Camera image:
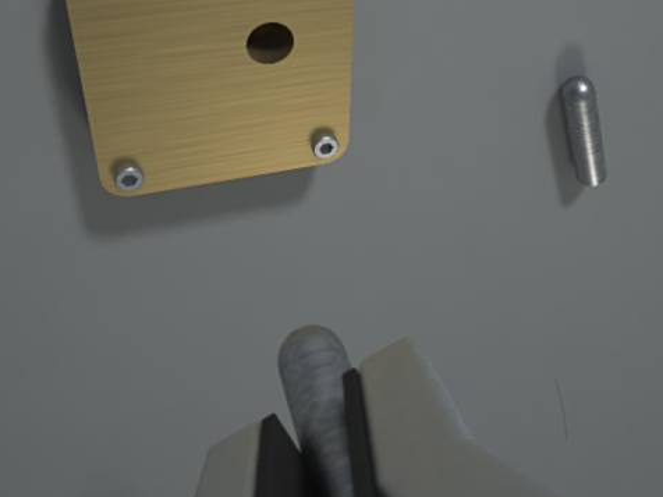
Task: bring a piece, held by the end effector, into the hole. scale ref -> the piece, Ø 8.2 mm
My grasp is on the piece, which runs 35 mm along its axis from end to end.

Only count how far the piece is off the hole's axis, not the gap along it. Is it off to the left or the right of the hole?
left
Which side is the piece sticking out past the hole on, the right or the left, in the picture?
left
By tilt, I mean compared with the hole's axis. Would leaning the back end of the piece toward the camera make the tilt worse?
No
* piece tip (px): (303, 333)
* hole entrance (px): (270, 43)
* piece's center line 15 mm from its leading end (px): (339, 445)
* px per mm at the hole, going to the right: 5.2
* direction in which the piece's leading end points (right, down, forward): [-0.32, -0.57, 0.76]
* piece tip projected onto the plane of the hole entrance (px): (219, 54)
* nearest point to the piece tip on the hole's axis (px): (379, 310)
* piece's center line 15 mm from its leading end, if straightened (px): (336, 442)
